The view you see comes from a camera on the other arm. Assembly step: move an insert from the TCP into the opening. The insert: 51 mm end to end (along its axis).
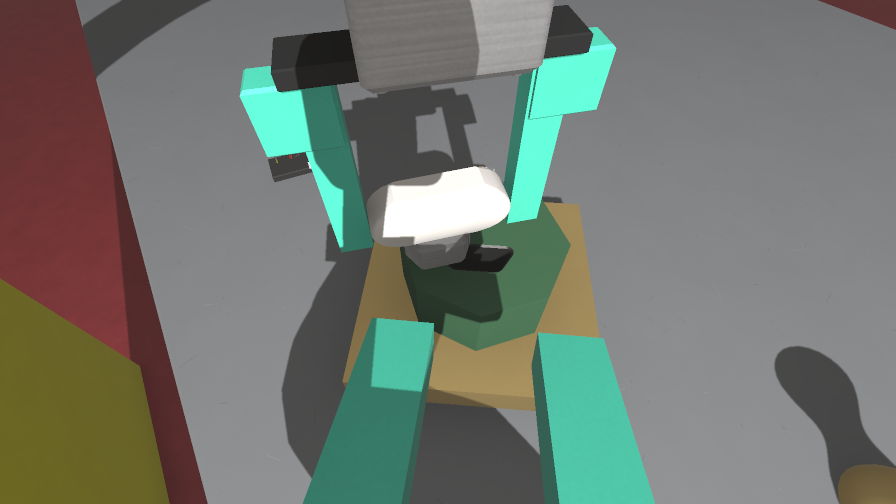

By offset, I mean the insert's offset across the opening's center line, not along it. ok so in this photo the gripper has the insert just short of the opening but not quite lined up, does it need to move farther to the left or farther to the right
farther to the right

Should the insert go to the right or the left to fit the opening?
It should go to the right.

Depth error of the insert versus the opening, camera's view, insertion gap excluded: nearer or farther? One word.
nearer

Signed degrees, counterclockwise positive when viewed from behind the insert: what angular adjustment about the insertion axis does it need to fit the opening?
-18

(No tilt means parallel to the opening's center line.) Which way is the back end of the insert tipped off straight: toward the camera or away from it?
The back end is tipped toward the camera.

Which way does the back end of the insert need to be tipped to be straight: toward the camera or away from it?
The back end needs to be tipped away from the camera.
